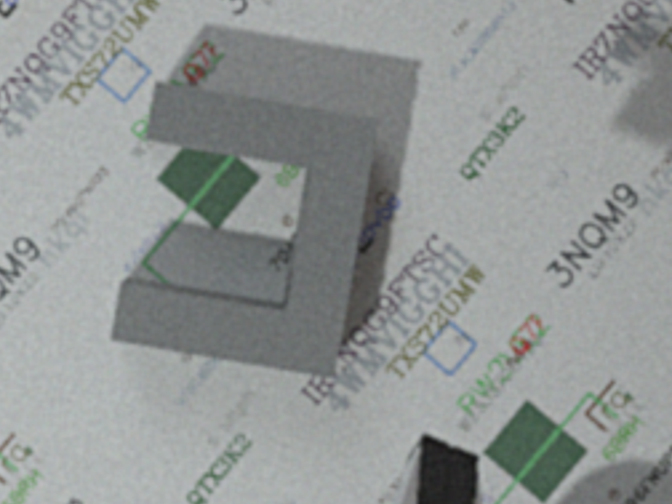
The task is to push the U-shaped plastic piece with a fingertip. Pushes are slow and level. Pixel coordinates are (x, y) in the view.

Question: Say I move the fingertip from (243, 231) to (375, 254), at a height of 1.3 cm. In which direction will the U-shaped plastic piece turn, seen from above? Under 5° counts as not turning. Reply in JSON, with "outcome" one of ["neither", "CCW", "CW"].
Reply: {"outcome": "neither"}
